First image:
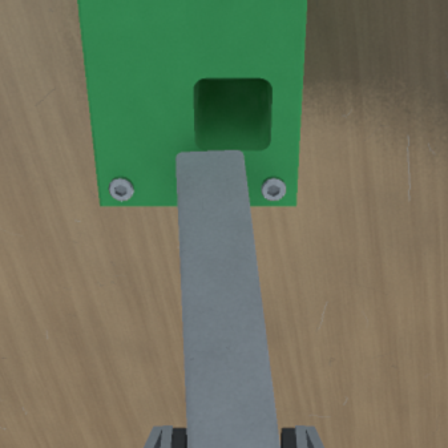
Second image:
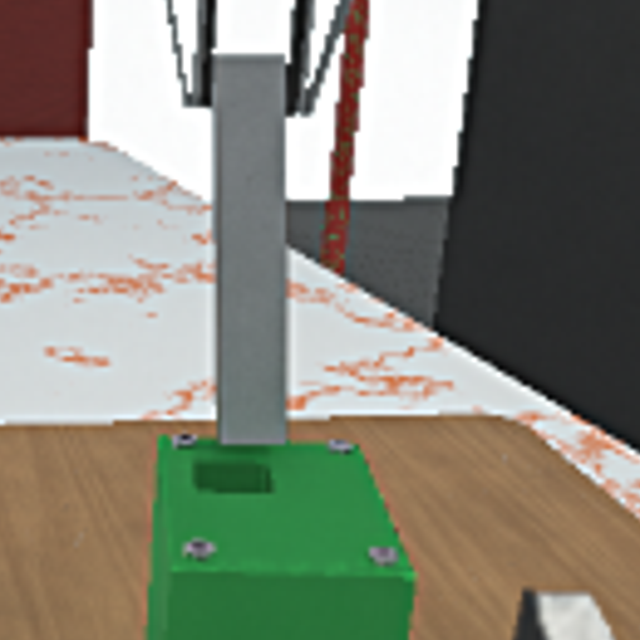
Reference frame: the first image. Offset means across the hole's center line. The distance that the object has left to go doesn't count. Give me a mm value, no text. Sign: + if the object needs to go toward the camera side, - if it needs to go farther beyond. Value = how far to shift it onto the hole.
12.8
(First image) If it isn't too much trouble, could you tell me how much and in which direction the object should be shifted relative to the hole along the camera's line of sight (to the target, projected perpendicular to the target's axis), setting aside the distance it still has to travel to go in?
12.8 mm toward the camera
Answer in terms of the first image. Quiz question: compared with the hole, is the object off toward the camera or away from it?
Away from it
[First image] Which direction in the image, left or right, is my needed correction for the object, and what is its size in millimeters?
Right, 4.5 mm
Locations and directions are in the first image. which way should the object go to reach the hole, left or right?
right
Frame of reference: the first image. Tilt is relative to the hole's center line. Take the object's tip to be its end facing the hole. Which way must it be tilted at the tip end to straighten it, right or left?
right
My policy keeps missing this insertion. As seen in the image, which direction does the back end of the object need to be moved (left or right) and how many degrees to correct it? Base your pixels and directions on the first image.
Left, 4 degrees
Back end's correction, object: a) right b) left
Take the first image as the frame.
b
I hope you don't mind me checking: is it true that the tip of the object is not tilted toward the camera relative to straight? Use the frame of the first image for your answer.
No
